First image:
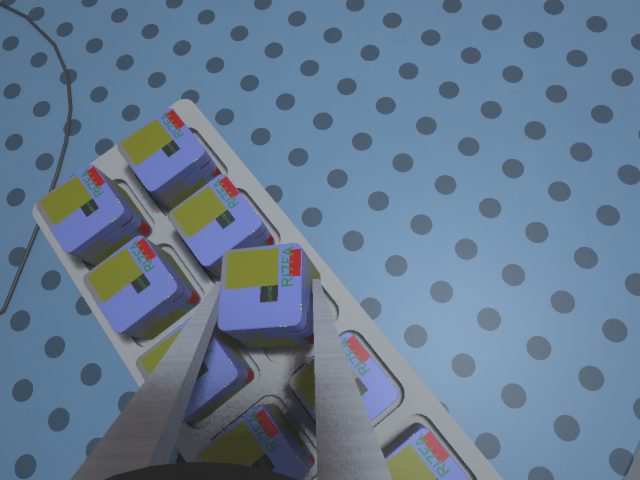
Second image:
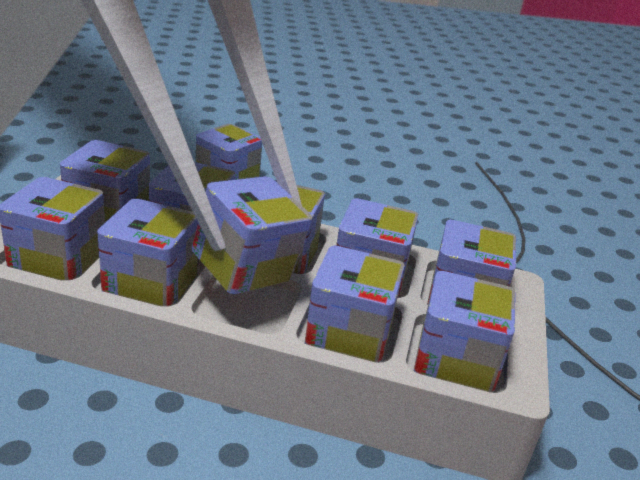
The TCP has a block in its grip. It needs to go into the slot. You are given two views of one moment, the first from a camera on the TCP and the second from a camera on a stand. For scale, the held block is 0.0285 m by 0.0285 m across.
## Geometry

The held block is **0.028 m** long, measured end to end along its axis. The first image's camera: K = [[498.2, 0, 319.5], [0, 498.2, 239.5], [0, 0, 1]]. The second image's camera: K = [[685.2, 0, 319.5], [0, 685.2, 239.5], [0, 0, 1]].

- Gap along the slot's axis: 15 mm
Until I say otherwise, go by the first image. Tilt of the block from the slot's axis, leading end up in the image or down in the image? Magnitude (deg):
7° down
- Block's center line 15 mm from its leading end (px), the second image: (251,230)
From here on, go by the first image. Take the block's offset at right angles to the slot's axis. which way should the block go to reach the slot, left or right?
left
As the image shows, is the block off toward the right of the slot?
Yes
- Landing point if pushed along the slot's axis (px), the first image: (290,313)
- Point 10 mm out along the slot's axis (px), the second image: (250,276)
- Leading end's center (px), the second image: (241,263)
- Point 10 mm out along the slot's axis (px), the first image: (280,303)
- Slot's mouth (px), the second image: (248,297)
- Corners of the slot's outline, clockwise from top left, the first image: (226,301), (293,249), (345,314), (276,370)
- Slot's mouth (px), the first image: (284,307)
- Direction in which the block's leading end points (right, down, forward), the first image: [0.23, 0.39, 0.89]
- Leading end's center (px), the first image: (284,308)
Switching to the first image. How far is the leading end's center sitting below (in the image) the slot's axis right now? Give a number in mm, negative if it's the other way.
3
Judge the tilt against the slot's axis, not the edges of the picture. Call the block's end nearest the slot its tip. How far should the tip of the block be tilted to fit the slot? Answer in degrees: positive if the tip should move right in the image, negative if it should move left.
-8°
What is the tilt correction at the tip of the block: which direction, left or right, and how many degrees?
Left, 8°
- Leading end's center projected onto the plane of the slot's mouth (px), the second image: (239,295)
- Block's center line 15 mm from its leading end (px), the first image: (272,296)
